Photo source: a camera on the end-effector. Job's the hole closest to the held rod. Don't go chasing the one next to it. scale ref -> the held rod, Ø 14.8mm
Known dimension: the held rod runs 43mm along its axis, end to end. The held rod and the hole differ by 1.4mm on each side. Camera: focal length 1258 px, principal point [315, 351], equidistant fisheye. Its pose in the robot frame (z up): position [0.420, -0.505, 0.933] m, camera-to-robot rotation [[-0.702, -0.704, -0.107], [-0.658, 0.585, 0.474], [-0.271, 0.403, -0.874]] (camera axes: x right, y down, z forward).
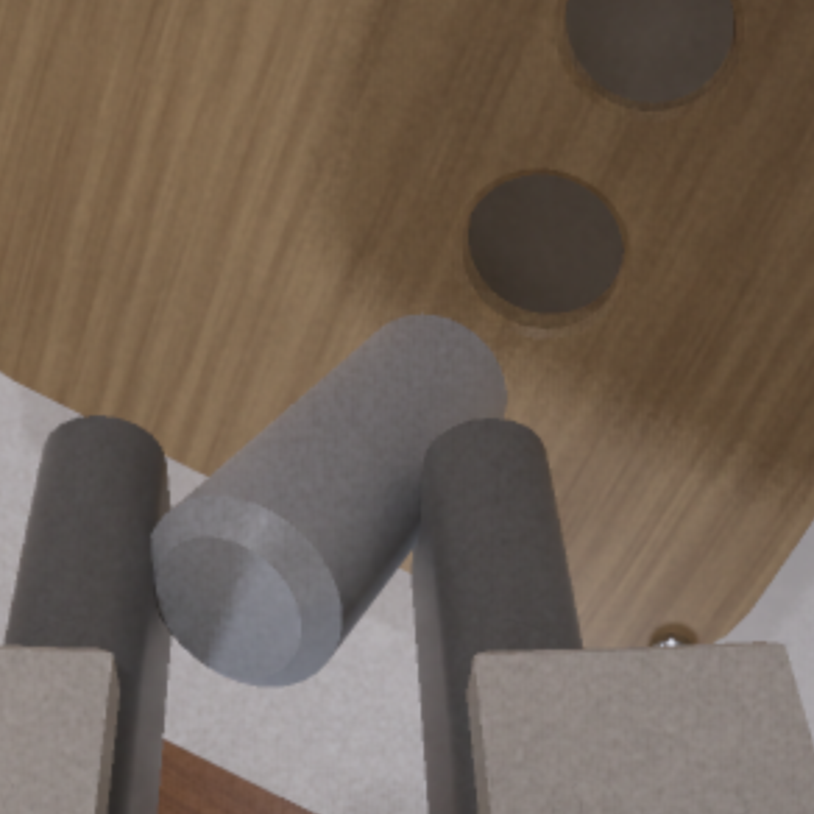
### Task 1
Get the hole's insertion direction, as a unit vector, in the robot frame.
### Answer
[0.00, 0.00, -1.00]
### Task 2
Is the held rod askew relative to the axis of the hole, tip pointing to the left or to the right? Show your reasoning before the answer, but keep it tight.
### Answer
Tip at [437, 382]
30 mm back along its center line: [307, 524]
If it were straight, that would be at [361, 555]
The difference has a component of 61.8 px to the left
At about 13.47 px/mm, that's 61.8 / 13.47 = 4.6 mm
Its tail end leans asin(4.6 / 30) = 9° that way, so its tip points to the right
Answer: right
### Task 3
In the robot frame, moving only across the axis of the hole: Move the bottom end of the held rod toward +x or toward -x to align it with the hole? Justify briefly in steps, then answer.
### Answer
Move to the right ≈ 5.3 mm, along [-0.89, -0.46, 0.00]
Move further from the camera ≈ -7.7 mm, along [-0.46, 0.89, 0.00]
x: 5.3 × -0.89 + -7.7 × -0.46 = -1.2 mm
Answer: -x
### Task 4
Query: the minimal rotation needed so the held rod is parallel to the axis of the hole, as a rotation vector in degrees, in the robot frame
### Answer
[3, -8, 0]
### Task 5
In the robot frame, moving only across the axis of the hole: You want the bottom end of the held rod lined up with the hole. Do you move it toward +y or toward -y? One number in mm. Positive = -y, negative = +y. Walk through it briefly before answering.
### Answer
Move to the right ≈ 5.3 mm, along [-0.89, -0.46, 0.00]
Move further from the camera ≈ -7.7 mm, along [-0.46, 0.89, 0.00]
y: 5.3 × -0.46 + -7.7 × 0.89 = -9.3 mm
Answer: 9.3
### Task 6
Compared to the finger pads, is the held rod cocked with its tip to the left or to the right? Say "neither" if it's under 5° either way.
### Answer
right
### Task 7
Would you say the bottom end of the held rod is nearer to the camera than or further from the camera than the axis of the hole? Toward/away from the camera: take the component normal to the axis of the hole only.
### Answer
further
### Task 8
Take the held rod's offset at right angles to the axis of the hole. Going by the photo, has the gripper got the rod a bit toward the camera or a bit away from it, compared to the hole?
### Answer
A bit away from the camera, 7.7 mm.
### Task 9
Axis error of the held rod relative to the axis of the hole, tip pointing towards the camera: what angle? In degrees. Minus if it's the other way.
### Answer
-1
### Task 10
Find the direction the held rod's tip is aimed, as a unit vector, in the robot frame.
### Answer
[-0.14, -0.05, -0.99]
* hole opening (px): [541, 255]
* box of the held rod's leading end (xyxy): [383, 328, 492, 435]
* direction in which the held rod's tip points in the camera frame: [0.40, -0.33, 0.85]
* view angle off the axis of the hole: 21°
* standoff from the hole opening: 21.2 mm
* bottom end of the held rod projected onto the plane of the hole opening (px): [472, 300]
